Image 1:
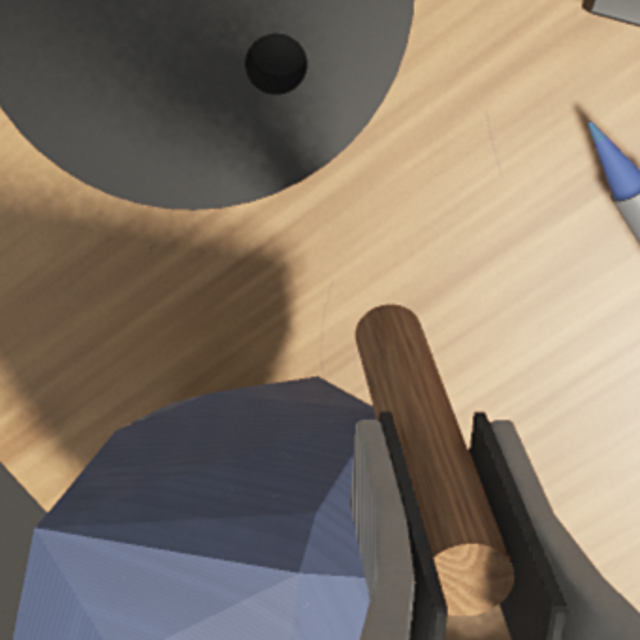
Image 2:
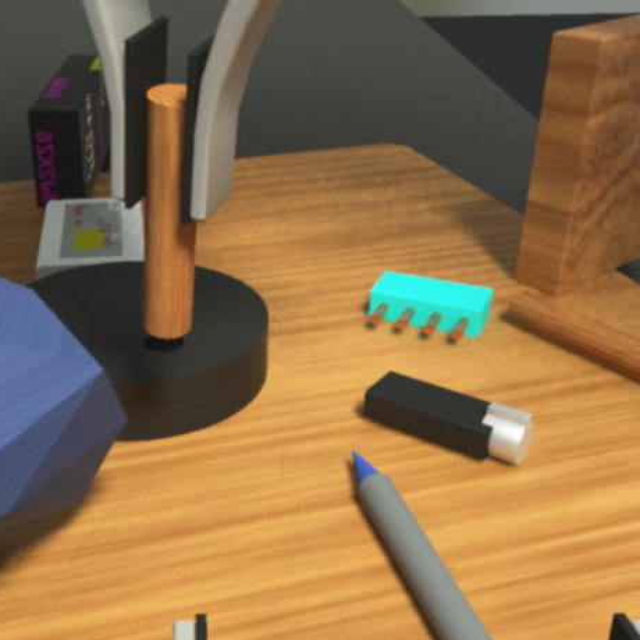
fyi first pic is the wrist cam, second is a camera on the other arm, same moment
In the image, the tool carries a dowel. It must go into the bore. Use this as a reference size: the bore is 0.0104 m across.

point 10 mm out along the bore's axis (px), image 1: (273, 77)
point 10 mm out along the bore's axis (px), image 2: (162, 306)
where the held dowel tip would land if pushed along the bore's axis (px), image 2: (170, 425)
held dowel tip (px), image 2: (167, 324)
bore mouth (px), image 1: (276, 64)
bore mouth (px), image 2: (163, 342)
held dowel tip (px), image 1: (388, 333)
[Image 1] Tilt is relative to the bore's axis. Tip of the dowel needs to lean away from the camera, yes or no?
Yes
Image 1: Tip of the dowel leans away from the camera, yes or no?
No
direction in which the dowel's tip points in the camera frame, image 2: [-0.05, 0.78, 0.62]
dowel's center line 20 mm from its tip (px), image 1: (414, 414)
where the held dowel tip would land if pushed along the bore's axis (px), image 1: (380, 269)
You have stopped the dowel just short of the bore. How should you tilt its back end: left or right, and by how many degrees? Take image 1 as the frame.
Left, 6.6°
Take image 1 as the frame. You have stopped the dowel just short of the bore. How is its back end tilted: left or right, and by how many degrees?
Right, 6.6°
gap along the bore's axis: 25 mm
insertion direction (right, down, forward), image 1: [0.12, -0.27, 0.96]
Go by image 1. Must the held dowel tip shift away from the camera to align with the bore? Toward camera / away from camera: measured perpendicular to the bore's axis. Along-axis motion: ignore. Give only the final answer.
no
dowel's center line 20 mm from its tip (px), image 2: (170, 240)
